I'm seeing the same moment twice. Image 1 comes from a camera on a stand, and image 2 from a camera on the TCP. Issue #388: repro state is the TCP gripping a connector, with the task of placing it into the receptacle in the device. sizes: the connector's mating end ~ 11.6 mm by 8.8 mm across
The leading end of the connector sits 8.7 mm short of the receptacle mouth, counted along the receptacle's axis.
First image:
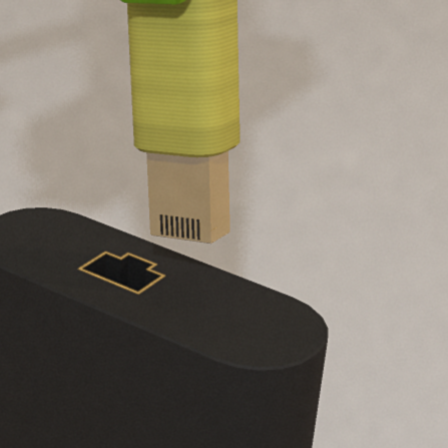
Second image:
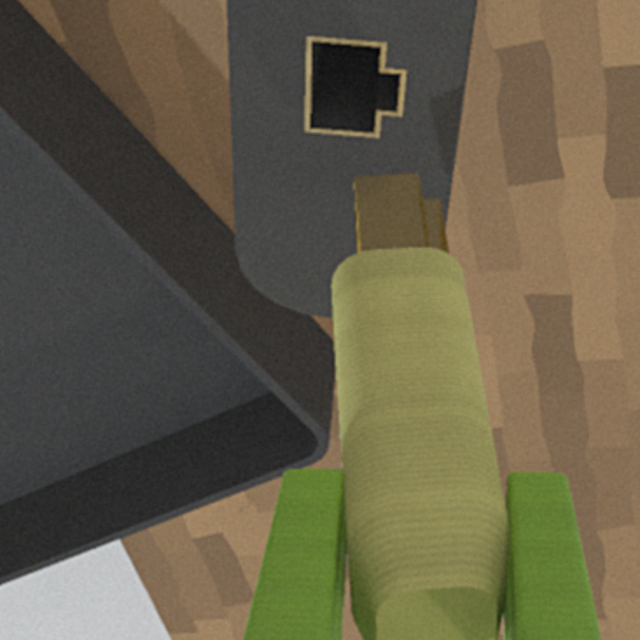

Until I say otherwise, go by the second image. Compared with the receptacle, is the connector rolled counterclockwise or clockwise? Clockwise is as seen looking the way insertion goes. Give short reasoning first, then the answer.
Across its leading end, its midline runs from (345, 221) to (429, 216)
Matched to the receptacle, that would run from (345, 218) to (429, 219)
So it's rolled about 4° counterclockwise
So: Counterclockwise
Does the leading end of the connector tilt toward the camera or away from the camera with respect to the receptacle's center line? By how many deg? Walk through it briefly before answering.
If it were straight, the connector would be seen about 47° from end-on
It's seen about 37° from end-on
Its rear end leans 47 - 37 = 10° toward the camera, so its leading end points away from the camera
So: Away, 10 degrees
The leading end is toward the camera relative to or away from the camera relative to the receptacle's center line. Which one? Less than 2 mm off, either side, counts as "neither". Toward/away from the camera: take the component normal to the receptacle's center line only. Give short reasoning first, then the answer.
The second image: leading end at (387, 219), receptacle at (344, 88)
The first image: leading end at (190, 234), receptacle at (121, 272)
Let g be the gap along the axis, d the offset away from the second image's camera, and s the offset to the right in the second image
s ≈ 5.5 mm
In the second image it looks 13.0 mm out along the axis: 0.66 g + 0.75 d - 0.02 s = 13.0
In the first image it looks 6.8 mm out along the axis: 0.86 g - 0.3 d + 0.41 s = 6.8
Solving: g = 8.7 mm, d = 9.8 mm
So: Away
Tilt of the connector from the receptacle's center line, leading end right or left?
Left
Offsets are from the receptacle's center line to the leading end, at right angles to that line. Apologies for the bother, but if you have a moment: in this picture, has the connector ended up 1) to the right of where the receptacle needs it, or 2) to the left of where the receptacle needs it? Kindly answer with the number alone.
1
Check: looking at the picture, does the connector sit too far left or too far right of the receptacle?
Too far right
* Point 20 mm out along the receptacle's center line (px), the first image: (126, 166)
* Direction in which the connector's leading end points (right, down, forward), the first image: [0.05, 0.94, 0.35]
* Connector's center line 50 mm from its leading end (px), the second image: (433, 607)
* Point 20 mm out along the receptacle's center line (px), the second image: (330, 231)
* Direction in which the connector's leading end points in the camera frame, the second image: [-0.10, -0.63, 0.77]
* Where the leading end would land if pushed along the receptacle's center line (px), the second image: (390, 161)
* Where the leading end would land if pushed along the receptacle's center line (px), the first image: (186, 279)
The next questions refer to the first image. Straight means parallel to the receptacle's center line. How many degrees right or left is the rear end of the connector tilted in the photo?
6° left.
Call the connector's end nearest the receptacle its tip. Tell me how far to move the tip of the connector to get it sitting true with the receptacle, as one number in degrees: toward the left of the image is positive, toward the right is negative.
6°
